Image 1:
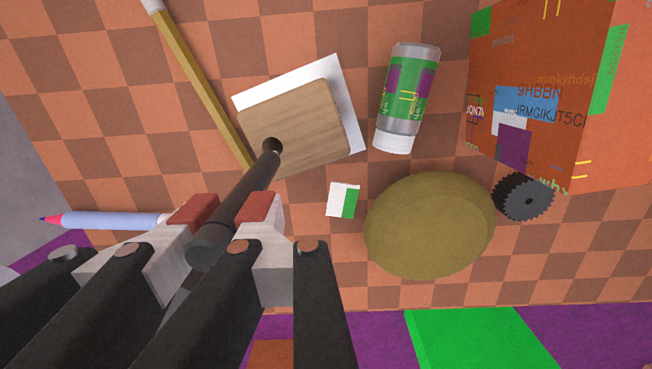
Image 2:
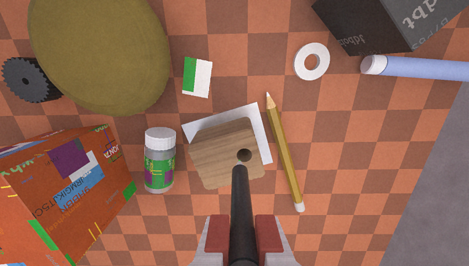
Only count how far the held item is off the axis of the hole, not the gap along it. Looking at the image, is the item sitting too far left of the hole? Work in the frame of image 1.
No
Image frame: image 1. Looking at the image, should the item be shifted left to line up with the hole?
Yes
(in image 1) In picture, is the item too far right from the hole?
Yes
